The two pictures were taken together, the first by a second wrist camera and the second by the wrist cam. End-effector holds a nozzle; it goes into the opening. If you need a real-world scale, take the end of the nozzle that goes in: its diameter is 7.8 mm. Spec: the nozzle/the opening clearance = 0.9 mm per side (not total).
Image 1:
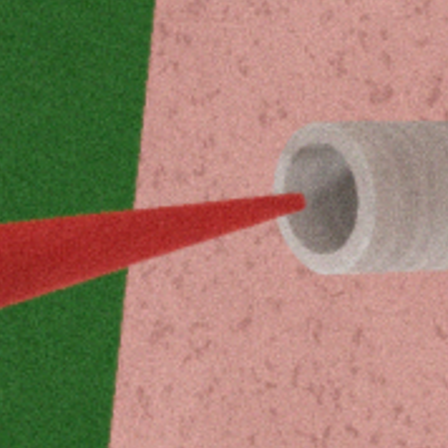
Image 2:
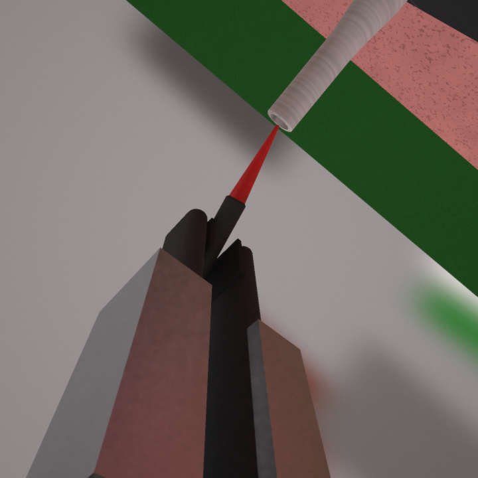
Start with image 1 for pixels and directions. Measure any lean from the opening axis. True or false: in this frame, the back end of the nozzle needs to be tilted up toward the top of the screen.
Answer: True
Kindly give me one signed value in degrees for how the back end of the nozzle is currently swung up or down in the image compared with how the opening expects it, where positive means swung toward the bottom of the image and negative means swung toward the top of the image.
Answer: +9°
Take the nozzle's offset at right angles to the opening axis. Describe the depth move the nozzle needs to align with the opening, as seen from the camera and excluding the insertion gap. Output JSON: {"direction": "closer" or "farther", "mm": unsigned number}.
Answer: {"direction": "closer", "mm": 1.0}
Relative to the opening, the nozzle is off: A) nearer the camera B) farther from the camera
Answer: B
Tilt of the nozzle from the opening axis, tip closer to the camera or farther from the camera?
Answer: Closer
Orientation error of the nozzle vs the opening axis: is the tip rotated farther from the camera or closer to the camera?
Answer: Closer
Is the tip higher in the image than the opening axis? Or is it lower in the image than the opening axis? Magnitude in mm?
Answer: 0.2 mm lower
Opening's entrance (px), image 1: (319, 197)
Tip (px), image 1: (300, 200)
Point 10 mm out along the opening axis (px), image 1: (222, 200)
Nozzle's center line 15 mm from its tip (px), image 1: (146, 233)
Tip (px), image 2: (277, 125)
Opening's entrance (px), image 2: (279, 121)
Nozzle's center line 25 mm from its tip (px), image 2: (248, 177)
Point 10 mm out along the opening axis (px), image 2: (263, 140)
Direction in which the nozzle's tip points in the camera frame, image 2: [0.49, -0.87, -0.10]
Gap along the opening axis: 1.2 mm
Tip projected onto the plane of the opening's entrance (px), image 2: (279, 123)
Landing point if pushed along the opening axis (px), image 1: (312, 200)
